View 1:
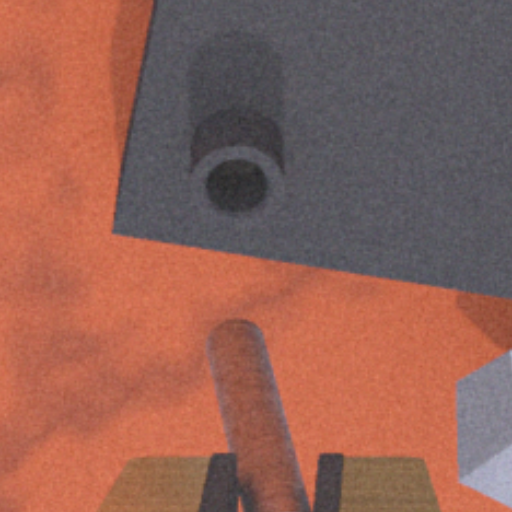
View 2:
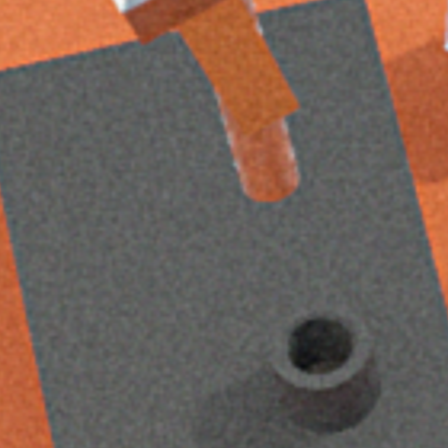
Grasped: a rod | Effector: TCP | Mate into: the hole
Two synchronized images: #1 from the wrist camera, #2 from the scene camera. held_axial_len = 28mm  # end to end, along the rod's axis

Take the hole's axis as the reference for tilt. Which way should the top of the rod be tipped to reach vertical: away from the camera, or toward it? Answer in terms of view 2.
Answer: toward
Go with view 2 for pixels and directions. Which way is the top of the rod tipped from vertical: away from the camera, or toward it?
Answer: away
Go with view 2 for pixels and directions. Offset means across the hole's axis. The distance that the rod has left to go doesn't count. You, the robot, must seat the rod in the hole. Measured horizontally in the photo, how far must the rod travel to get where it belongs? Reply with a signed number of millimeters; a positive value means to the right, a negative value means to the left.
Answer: +1.1 mm
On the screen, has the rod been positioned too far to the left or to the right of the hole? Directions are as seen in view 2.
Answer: It has been positioned too far to the left.
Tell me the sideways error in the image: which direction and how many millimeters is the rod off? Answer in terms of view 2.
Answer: Left, 1.1 mm
